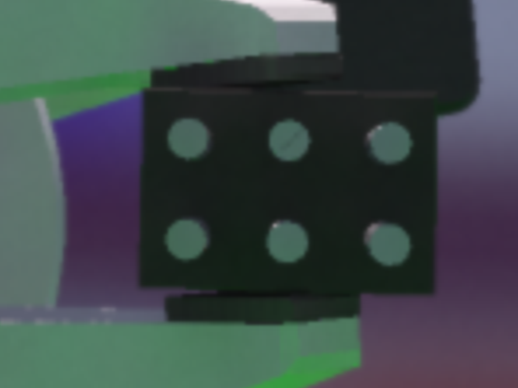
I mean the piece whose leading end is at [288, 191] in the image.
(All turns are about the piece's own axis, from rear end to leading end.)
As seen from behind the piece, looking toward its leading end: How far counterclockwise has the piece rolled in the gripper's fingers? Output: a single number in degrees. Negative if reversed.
5
